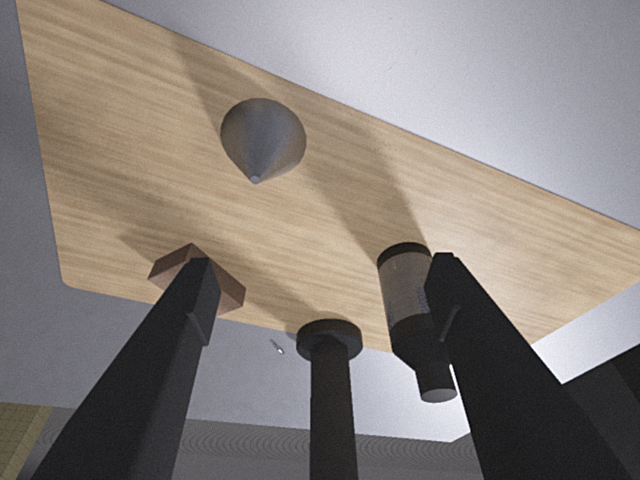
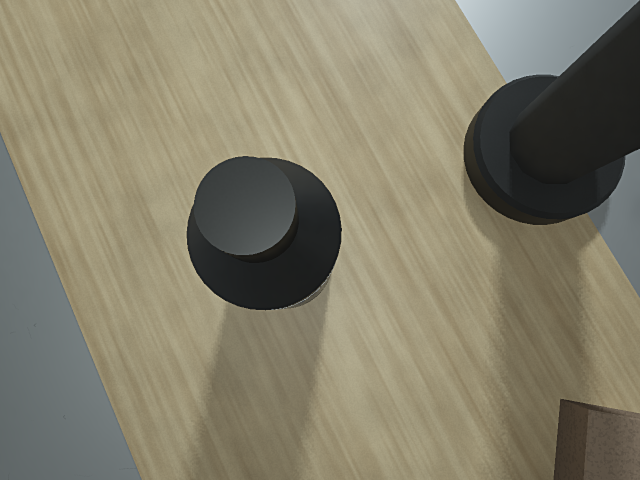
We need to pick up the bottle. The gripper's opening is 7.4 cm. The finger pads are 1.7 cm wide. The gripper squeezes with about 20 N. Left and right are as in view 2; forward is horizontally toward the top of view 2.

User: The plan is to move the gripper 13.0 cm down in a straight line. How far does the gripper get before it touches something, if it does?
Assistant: All the way
